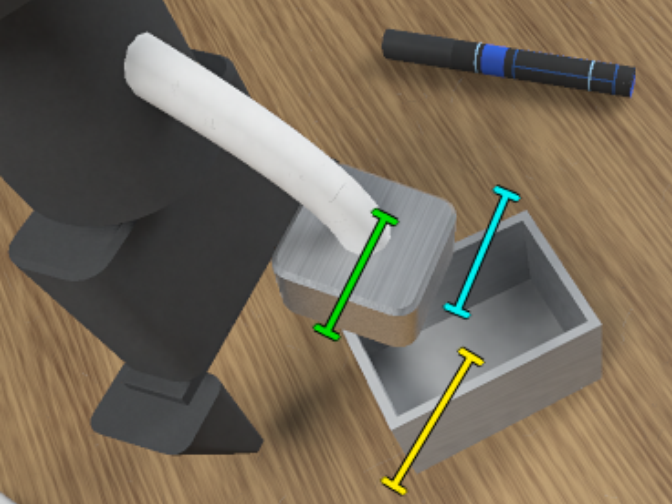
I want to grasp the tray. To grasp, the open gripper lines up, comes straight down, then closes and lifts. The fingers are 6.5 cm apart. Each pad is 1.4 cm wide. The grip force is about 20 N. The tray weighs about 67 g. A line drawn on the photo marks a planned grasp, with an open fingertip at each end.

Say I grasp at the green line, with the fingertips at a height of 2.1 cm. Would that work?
No.
